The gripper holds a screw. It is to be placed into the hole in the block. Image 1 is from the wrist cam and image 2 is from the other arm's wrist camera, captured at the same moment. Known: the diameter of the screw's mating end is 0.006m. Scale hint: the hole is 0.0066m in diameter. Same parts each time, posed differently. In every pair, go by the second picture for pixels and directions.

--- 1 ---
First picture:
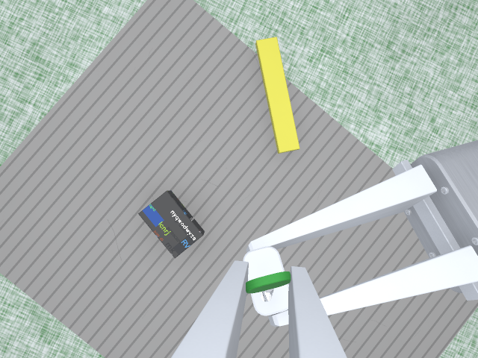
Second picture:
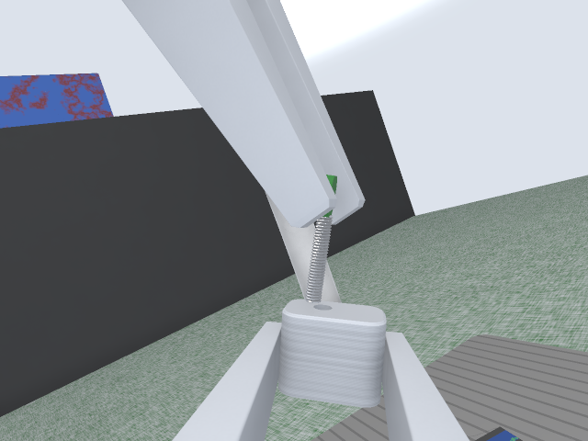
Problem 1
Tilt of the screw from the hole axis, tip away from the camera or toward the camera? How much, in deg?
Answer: Away, 3°
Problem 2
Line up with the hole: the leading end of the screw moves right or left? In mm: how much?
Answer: Right, 3.7 mm
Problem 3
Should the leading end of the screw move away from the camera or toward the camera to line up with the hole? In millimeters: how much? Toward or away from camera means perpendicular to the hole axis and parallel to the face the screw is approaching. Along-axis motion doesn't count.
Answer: Toward, 1.9 mm
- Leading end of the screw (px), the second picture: [312, 300]
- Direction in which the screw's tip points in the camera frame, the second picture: [-0.13, 0.98, 0.14]

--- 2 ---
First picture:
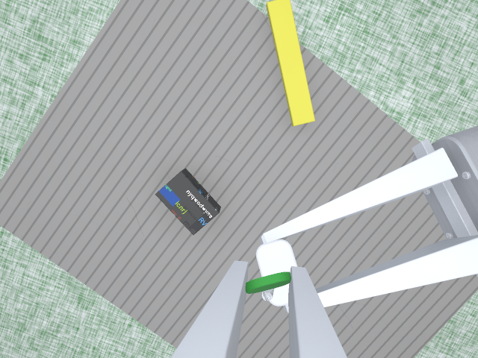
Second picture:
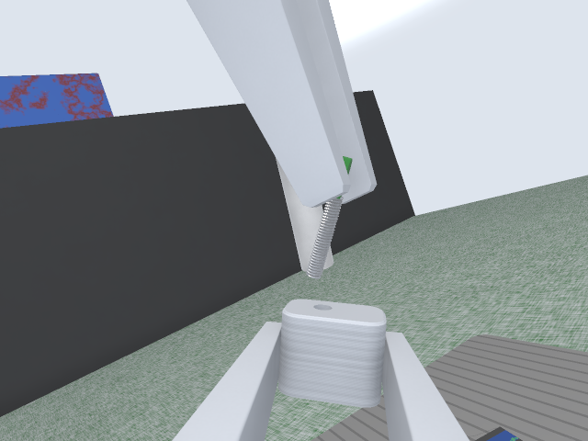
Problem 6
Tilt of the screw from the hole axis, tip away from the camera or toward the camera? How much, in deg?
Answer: Away, 9°
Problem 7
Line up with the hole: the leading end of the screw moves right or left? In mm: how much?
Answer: Right, 4.1 mm
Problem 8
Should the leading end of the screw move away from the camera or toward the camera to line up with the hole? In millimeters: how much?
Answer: Toward, 8.5 mm
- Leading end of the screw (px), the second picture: [313, 275]
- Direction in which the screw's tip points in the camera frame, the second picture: [-0.24, 0.94, 0.24]

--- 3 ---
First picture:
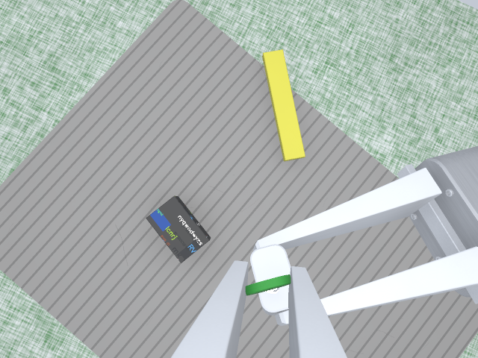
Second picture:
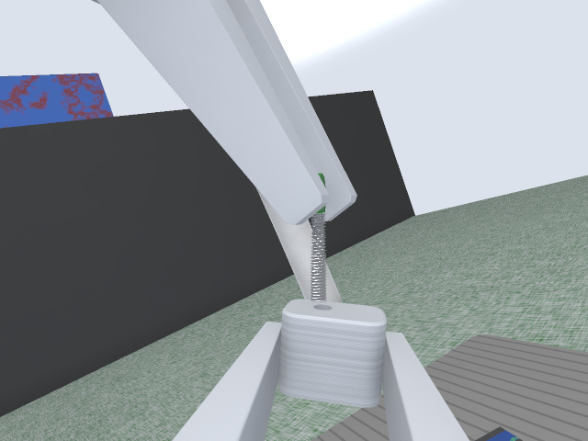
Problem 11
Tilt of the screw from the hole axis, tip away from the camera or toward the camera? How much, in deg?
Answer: Toward, 6°
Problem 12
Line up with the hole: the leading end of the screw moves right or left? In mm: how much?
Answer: Right, 1.6 mm
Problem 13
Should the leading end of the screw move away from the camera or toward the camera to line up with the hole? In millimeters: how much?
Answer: Toward, 0.8 mm
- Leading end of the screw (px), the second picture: [318, 300]
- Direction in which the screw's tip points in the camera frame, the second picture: [0.00, 1.00, -0.03]

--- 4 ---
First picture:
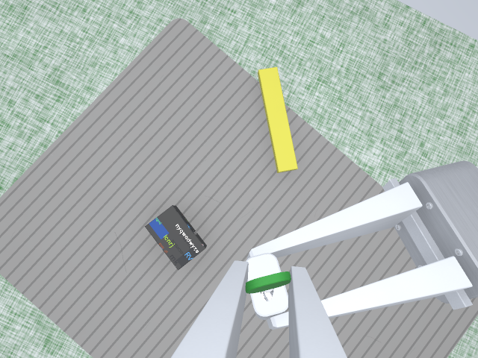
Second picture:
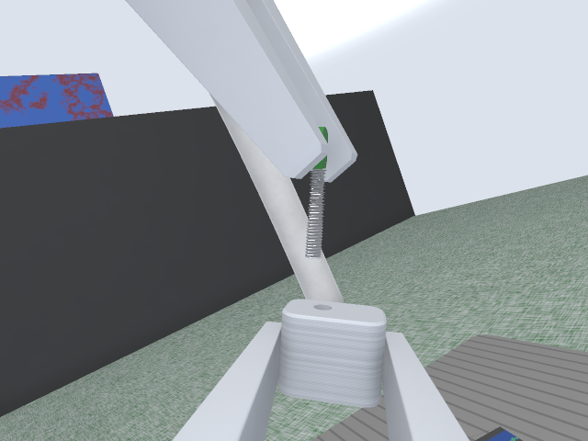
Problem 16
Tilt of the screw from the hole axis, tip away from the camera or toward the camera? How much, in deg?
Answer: 0°
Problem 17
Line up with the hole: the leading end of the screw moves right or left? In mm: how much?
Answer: Right, 4.6 mm
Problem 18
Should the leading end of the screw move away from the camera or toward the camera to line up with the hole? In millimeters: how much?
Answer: Toward, 1.3 mm
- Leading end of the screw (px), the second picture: [313, 257]
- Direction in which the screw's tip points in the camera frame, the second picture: [-0.06, 0.99, 0.08]

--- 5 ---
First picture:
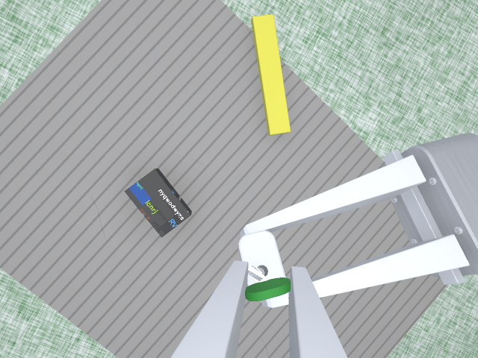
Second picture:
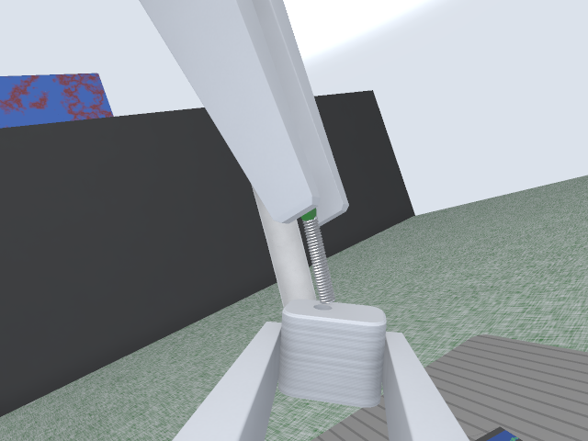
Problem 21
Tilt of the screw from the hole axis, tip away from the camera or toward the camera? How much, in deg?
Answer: Away, 3°
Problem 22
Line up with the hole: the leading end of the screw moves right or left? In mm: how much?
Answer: Left, 1.7 mm
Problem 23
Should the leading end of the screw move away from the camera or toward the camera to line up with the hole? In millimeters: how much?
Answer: Toward, 5.1 mm
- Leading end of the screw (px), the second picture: [327, 301]
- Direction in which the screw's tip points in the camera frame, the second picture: [0.21, 0.97, 0.09]
